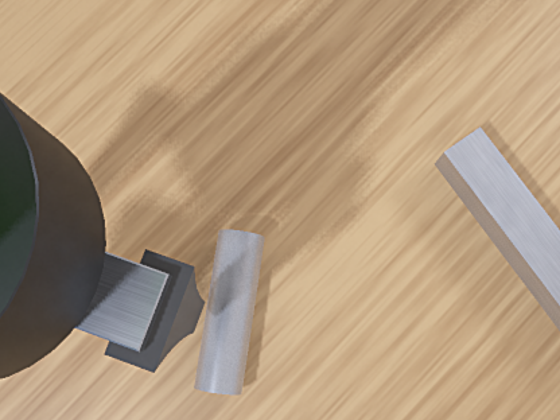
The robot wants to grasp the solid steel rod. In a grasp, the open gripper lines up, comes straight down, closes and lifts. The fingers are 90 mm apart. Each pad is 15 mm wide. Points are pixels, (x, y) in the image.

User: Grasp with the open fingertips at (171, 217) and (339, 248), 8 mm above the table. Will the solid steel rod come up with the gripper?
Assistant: Yes.
